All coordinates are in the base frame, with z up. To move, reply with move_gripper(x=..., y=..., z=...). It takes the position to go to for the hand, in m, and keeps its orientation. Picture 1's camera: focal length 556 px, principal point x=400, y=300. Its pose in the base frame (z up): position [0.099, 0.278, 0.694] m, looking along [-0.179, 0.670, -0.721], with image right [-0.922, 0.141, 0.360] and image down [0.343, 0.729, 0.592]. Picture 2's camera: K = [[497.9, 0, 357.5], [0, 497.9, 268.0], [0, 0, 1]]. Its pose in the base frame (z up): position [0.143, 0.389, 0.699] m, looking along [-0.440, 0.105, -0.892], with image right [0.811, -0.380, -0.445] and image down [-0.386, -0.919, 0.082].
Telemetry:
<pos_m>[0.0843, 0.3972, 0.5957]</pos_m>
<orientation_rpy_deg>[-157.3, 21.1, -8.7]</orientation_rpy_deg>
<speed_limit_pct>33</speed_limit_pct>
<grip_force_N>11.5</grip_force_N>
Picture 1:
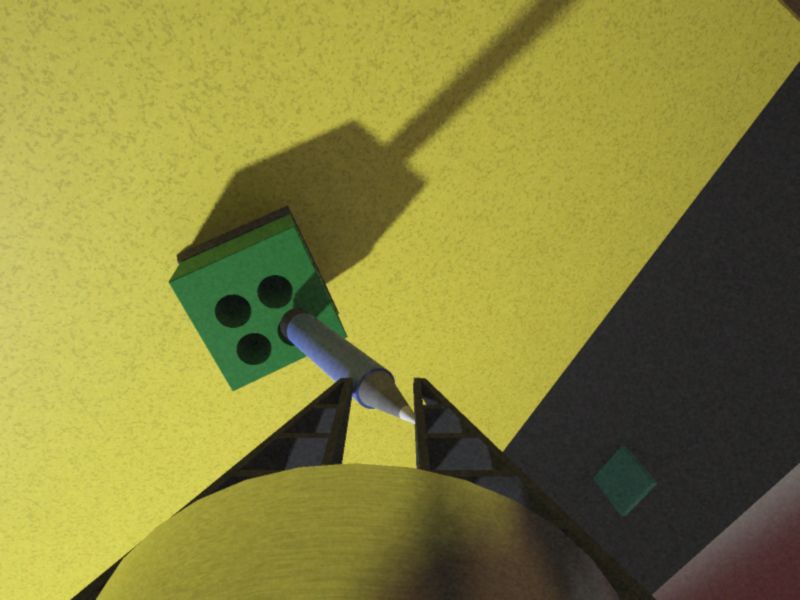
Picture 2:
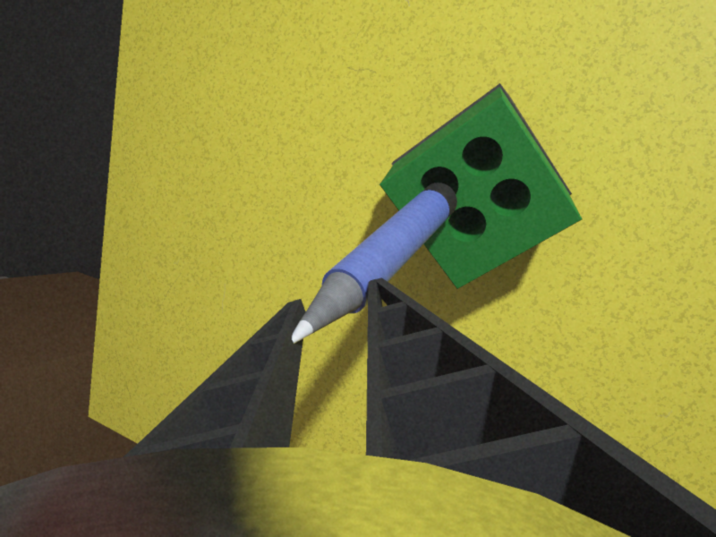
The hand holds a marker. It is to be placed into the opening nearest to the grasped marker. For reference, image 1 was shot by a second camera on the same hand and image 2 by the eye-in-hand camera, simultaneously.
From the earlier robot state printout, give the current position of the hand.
[0.0843, 0.3972, 0.5957]
